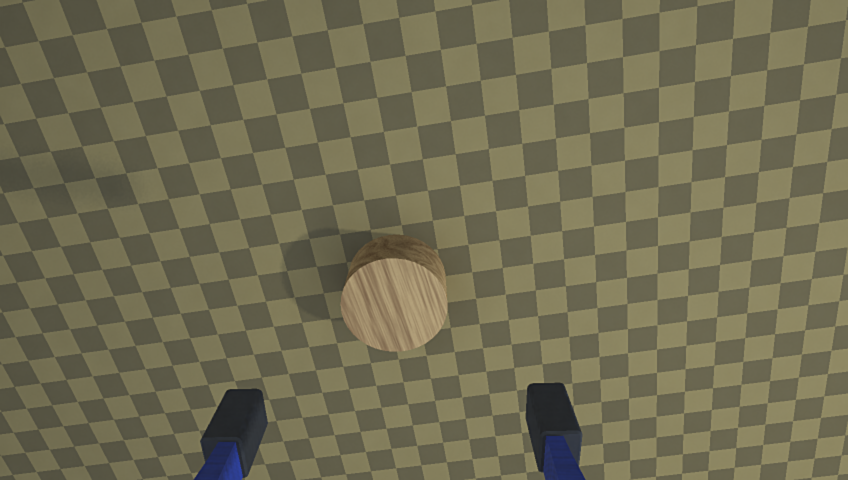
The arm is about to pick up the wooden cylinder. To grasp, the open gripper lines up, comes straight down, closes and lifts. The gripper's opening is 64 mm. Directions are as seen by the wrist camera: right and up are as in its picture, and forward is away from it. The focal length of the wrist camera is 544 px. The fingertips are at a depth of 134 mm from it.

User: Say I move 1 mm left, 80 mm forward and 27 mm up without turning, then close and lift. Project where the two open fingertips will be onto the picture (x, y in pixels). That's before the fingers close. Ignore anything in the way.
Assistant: [323, 276] and [486, 272]

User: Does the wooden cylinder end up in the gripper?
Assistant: No
